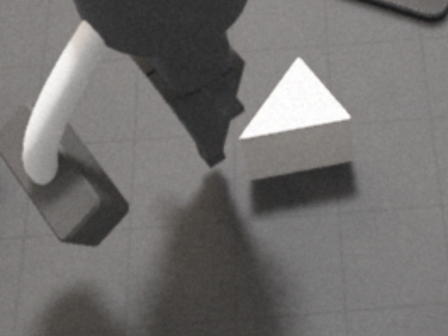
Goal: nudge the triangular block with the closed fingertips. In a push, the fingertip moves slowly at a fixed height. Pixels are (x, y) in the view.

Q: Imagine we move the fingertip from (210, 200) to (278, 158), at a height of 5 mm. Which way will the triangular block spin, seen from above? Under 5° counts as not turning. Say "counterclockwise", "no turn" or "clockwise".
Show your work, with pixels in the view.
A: In the view, it goes mostly right.
The center of mass is at (299, 126). Projected to the push's height, it's at (301, 143).
The push's line passes through the center of mass.
Pushing right, through the center of mass, slides it with almost no turn.
Answer: no turn
